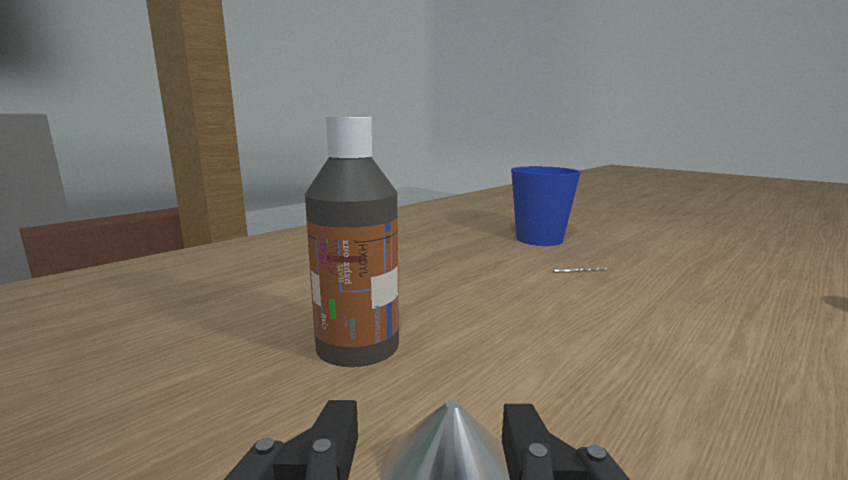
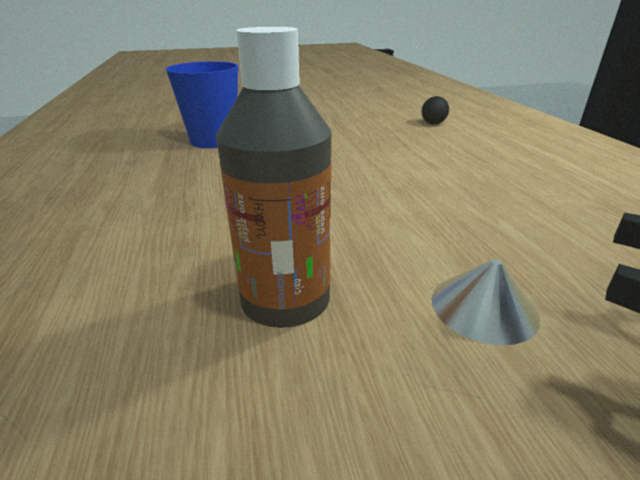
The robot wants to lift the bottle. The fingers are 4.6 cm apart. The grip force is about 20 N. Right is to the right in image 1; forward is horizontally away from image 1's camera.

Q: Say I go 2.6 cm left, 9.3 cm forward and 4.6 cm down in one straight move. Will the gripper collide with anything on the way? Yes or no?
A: Yes
